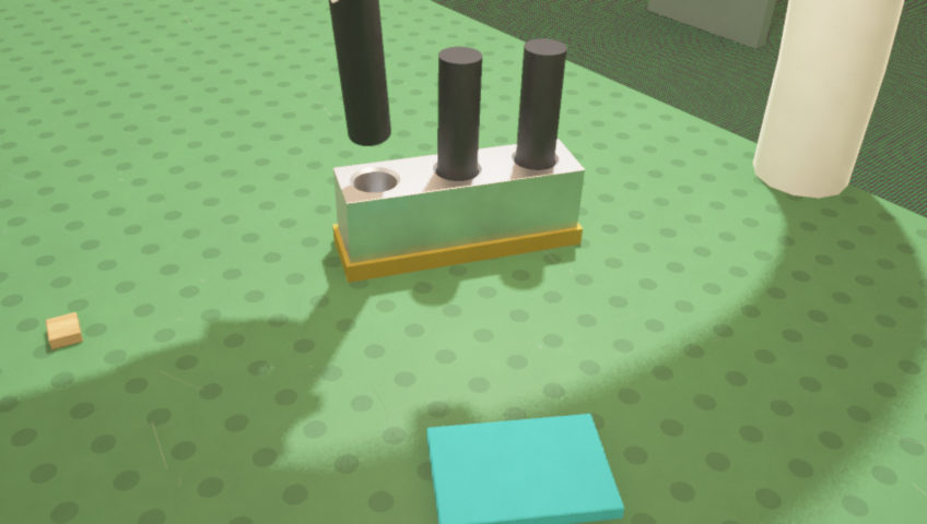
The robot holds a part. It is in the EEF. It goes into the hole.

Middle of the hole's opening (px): [375, 179]
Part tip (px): [369, 132]
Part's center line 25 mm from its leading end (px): [365, 96]
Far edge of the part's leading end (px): [368, 119]
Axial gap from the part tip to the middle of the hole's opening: 33.1 mm
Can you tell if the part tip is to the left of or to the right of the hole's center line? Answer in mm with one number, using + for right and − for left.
-2.1
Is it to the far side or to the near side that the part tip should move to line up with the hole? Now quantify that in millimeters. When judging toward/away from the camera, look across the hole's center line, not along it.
2.4 mm to the far side
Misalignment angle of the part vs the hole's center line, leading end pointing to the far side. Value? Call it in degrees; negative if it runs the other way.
11
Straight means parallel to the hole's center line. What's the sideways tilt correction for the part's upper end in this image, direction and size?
Right, 3°
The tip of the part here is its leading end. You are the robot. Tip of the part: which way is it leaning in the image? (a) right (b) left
a
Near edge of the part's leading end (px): [370, 146]
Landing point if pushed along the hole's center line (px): [371, 181]
